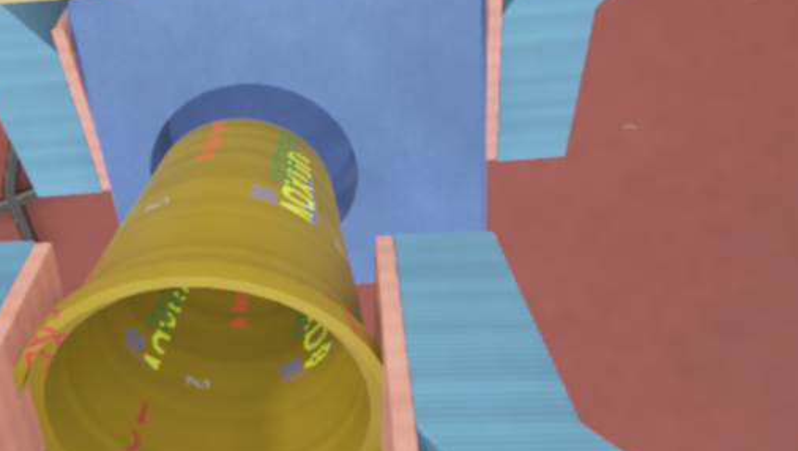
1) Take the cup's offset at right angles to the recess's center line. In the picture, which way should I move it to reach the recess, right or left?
right
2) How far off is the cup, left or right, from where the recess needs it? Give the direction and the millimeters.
1 mm left
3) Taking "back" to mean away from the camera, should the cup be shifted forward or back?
back
